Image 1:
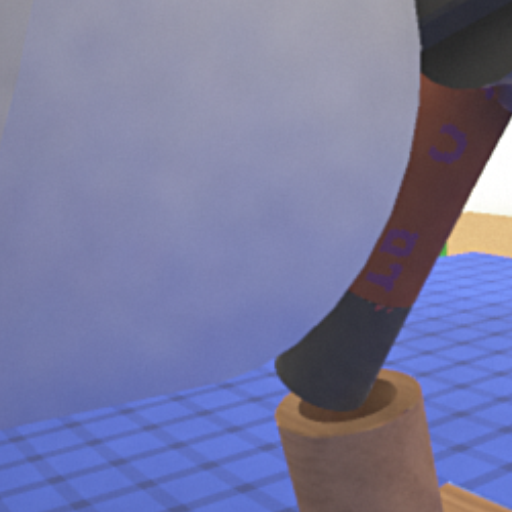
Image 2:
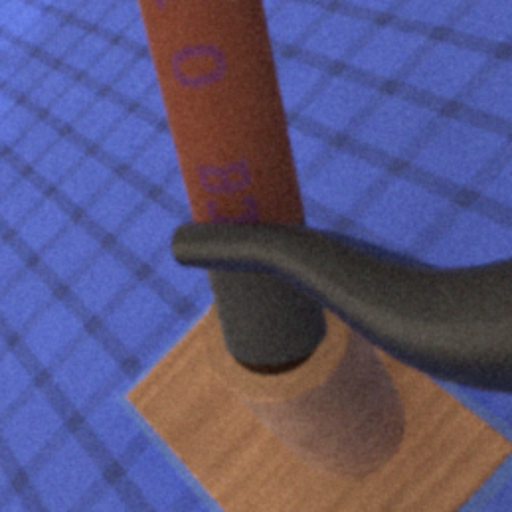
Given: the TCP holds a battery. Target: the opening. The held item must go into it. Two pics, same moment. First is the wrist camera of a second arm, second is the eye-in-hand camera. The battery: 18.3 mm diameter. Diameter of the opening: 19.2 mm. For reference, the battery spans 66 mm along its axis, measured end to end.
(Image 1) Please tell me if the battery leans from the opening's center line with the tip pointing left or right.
Left
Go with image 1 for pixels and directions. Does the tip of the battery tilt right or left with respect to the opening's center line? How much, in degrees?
Left, 32°
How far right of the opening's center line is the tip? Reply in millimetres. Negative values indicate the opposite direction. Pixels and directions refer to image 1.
-4.4
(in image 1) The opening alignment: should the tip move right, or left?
Right
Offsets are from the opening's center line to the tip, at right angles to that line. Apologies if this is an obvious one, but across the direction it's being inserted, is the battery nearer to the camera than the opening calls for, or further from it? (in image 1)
nearer
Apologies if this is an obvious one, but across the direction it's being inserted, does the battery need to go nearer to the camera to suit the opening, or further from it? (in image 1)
further
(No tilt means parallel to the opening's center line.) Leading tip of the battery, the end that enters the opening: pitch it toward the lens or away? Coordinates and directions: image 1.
Toward the lens
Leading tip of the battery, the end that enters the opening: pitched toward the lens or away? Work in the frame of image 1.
Away
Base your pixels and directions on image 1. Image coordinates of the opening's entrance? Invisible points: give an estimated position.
(347, 398)
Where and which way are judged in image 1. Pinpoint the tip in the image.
(319, 381)
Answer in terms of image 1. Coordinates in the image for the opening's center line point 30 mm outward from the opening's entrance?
(317, 246)
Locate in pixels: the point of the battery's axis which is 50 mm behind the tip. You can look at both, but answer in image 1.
(437, 141)
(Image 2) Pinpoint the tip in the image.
(275, 335)
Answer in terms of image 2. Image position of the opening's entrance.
(273, 326)
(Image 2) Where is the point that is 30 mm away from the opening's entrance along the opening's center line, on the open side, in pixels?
(216, 251)
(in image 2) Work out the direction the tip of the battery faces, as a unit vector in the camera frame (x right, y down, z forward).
[0.26, 0.90, 0.35]
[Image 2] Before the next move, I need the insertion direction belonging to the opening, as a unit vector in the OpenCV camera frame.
[0.44, 0.50, 0.75]
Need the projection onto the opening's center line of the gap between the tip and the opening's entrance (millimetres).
5.0 mm
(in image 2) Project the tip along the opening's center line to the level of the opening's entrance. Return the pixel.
(283, 346)
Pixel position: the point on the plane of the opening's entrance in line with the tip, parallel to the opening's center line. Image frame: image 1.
(324, 405)
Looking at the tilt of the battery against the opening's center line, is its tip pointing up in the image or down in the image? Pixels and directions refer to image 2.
Down
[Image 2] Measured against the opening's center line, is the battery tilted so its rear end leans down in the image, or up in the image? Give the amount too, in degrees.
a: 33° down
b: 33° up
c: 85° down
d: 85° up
b
